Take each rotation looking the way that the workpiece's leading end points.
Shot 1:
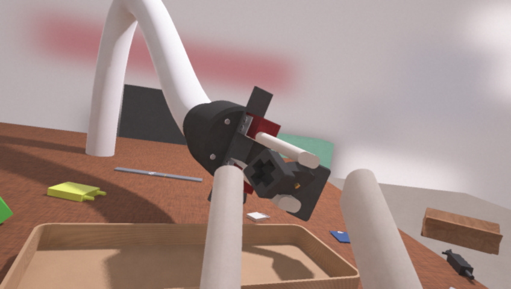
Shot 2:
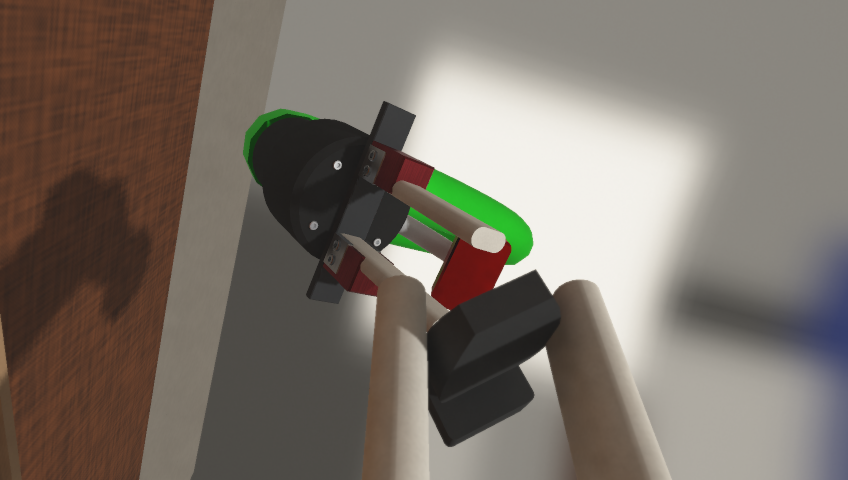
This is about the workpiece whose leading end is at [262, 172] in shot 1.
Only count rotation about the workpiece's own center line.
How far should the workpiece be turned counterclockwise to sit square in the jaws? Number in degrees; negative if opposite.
-27
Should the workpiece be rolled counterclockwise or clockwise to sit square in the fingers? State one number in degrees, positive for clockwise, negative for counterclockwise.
27
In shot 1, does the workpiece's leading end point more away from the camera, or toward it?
Toward
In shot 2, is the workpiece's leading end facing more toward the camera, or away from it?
Away
